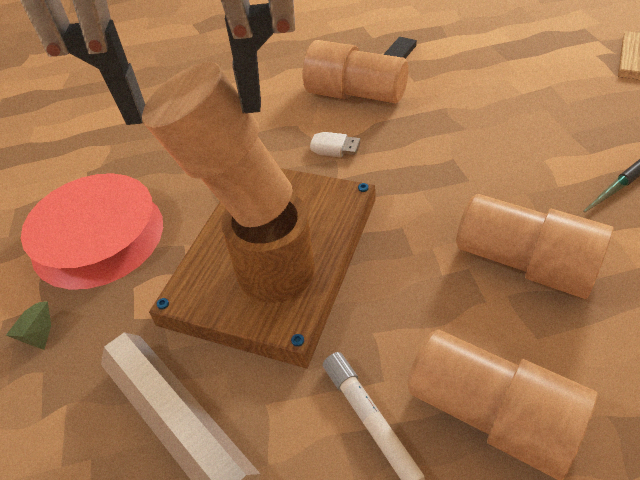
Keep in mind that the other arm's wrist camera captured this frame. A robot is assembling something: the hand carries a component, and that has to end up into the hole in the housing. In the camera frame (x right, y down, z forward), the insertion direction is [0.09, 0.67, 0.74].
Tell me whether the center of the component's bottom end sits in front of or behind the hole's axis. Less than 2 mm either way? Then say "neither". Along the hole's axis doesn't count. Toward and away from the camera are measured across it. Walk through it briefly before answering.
Lower end at (265, 204), hole at (264, 218)
Gap along the axis ≈ 5.0 mm
Pushed straight in, it lands at (266, 211)
Its miss has a component of 6.2 px away from the viewer
Scale that way ≈ 1.5 px/mm
Offset = 6.2 / 1.5 = 4.1 mm
=> behind
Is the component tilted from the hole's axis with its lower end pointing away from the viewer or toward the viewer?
toward
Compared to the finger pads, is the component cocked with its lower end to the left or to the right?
right
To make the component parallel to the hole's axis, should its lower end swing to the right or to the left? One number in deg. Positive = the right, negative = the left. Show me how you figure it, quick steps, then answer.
Lower end at (265, 204)
50 mm back along its center line: (205, 125)
If it were straight, that would be at (247, 116)
The difference has a component of 43.4 px to the left
At about 2.47 px/mm, that's 43.4 / 2.47 = 17.6 mm
Its back end leans asin(17.6 / 50) = 21° that way, so its lower end points to the right
=> -21
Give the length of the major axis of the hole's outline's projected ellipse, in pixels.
67
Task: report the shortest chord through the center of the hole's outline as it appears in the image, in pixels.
47
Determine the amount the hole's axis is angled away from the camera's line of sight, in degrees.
45
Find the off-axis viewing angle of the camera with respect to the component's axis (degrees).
54
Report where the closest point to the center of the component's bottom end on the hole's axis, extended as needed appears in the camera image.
(262, 211)
